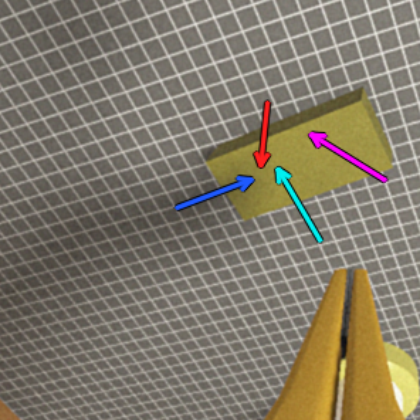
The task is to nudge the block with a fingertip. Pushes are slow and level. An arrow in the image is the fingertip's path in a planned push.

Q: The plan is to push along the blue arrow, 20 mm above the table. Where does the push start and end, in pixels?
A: From [177, 207] to [251, 179]

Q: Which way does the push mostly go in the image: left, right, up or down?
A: right

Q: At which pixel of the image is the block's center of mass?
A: [302, 155]

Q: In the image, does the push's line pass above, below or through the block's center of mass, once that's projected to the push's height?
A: Through it

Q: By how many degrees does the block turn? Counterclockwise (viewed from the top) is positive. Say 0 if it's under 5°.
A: 0
